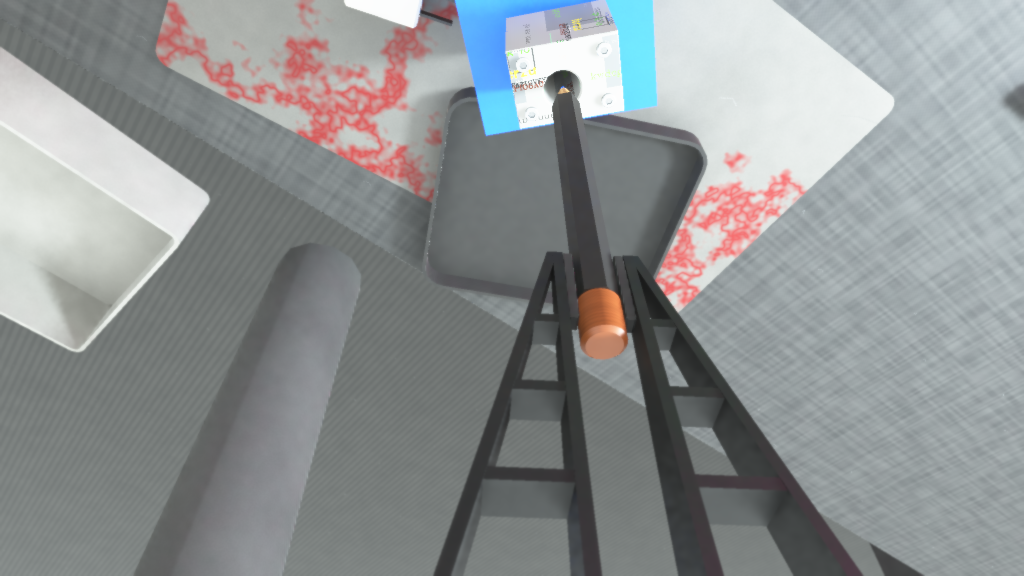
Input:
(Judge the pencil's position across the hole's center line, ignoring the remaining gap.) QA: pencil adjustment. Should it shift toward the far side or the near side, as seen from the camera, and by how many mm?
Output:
Far side, 1 mm
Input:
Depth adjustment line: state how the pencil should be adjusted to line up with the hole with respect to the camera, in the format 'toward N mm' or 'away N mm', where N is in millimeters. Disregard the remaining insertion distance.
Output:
away 1 mm
